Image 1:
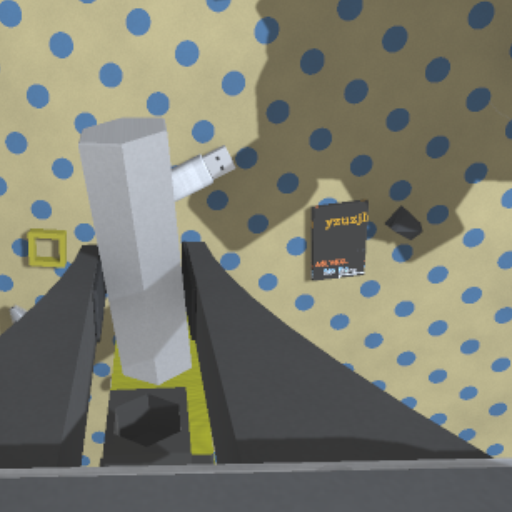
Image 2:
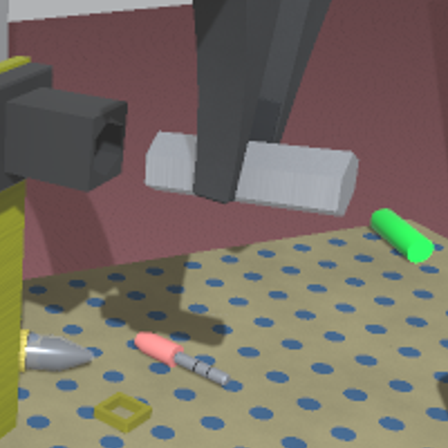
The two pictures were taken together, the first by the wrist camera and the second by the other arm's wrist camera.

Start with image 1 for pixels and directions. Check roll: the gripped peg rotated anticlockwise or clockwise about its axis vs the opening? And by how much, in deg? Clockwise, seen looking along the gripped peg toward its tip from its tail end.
anticlockwise, 2°

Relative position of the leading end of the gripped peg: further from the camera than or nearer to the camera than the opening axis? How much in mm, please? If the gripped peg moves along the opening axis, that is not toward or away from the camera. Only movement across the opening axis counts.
0 mm

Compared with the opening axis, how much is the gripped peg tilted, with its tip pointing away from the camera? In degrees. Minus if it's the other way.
3

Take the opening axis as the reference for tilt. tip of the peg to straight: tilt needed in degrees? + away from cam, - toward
-3°

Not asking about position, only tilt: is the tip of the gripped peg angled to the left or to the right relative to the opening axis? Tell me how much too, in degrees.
right, 3°

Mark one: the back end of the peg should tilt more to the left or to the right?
right
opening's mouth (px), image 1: (147, 418)
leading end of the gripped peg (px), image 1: (156, 359)
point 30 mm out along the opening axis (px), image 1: (138, 327)
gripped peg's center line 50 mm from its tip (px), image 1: (129, 173)
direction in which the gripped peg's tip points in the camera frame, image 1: [0.13, 0.84, 0.52]
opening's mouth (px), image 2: (108, 147)
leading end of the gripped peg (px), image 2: (156, 161)
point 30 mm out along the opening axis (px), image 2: (190, 164)
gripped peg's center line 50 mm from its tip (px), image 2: (316, 181)
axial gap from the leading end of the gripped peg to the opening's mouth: 20 mm
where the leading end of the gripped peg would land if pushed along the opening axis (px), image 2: (102, 149)
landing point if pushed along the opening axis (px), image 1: (161, 418)

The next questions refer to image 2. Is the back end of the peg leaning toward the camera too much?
No
